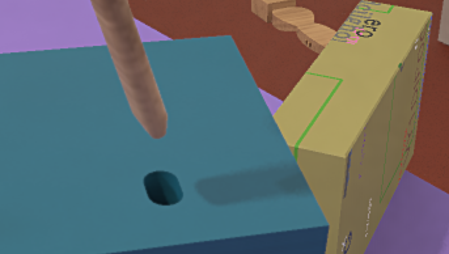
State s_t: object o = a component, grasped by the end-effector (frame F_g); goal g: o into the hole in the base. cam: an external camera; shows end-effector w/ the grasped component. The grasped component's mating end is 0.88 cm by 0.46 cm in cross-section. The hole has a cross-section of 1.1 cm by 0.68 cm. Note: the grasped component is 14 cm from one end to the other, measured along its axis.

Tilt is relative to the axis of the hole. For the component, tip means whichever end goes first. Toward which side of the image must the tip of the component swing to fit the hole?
Left
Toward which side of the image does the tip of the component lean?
Right
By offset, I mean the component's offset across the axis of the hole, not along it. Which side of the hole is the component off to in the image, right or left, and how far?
Left, 2 mm
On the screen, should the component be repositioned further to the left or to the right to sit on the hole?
It should be repositioned further to the right.
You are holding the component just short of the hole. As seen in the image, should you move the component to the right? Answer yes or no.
Yes
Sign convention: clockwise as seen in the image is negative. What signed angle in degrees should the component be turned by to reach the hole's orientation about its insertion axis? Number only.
-14.6
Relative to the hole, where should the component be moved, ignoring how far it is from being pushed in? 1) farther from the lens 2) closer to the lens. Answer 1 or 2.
1
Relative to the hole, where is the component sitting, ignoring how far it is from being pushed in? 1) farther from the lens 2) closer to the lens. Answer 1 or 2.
2
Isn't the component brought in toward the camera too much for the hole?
Yes
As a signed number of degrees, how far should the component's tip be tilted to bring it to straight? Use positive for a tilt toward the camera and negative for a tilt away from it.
+5.3°
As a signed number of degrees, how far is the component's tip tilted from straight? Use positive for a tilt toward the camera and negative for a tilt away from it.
-5.3°
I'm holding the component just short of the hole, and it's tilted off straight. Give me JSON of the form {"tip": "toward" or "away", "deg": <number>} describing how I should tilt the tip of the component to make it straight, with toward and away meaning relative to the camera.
{"tip": "toward", "deg": 5.3}
